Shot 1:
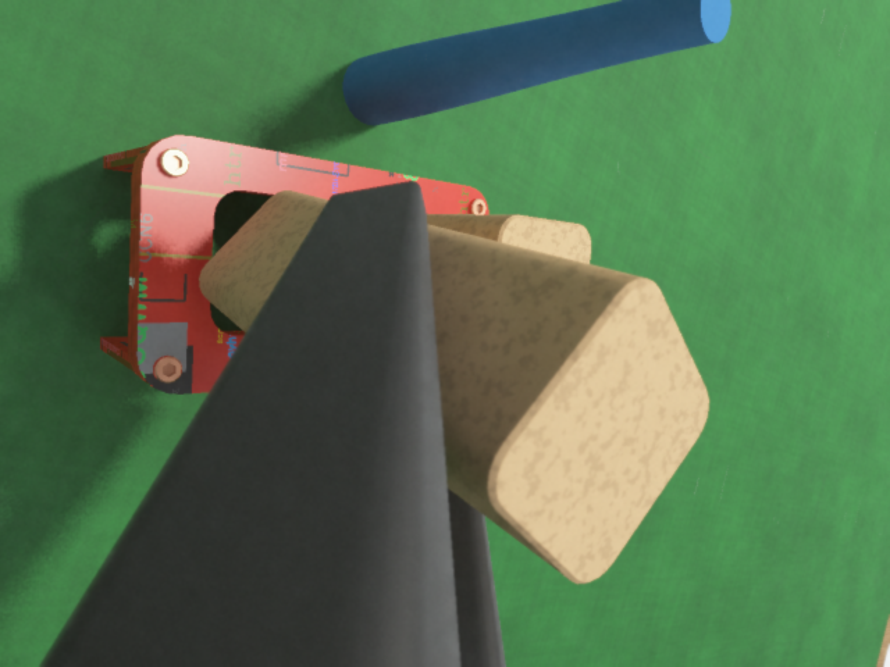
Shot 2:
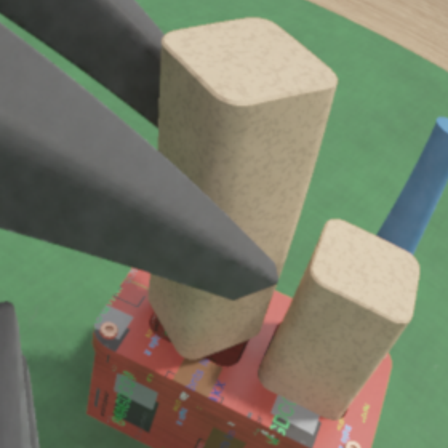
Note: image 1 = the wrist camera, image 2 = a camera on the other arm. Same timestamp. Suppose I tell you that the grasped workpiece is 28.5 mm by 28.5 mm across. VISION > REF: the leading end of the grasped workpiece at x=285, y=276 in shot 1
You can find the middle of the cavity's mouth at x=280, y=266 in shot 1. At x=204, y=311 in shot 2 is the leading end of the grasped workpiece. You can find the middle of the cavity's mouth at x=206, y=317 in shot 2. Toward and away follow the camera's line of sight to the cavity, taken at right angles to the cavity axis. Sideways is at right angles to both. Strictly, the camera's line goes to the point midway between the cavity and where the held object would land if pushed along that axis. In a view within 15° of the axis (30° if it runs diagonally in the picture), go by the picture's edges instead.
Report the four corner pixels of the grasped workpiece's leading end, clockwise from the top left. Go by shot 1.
x=286, y=183, x=365, y=272, x=284, y=362, x=191, y=281

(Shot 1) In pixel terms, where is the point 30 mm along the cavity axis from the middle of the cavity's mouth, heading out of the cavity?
x=355, y=277

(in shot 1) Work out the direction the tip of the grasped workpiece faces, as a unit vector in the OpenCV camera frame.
[-0.60, -0.27, 0.76]

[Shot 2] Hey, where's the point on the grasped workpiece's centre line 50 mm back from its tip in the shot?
x=228, y=191

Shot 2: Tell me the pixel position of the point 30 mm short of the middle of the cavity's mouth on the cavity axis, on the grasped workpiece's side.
x=229, y=247

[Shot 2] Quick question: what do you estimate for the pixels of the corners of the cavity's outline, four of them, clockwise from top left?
x=180, y=268, x=264, y=306, x=234, y=373, x=142, y=329

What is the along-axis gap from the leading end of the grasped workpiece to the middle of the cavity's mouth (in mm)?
4.2 mm

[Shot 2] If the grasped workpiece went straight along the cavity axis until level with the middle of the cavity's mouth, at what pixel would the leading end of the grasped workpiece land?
x=201, y=320

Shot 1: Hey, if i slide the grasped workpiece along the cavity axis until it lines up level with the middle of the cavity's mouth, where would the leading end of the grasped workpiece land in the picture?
x=276, y=275

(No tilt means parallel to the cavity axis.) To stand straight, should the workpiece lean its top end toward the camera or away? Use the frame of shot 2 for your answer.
away

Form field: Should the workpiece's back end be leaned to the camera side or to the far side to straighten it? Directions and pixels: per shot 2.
The back end should be leaned 6.7° to the far side.

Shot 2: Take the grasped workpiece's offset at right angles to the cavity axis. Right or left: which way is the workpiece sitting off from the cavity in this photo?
left

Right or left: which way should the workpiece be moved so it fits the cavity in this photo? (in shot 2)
right

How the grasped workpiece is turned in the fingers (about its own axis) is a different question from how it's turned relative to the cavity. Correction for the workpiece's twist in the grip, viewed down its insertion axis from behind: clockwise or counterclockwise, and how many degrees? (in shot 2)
Clockwise 18.8°

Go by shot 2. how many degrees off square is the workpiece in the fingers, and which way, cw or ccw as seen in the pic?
18.8° ccw

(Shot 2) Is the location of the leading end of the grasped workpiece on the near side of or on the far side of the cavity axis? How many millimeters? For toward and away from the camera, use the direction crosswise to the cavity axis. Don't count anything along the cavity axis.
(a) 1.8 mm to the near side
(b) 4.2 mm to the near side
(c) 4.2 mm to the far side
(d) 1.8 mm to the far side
a

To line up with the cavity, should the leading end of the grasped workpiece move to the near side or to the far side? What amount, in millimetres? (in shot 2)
far side, 1.8 mm

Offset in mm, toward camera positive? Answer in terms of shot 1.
0.7 mm

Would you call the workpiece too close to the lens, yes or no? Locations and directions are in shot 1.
Yes
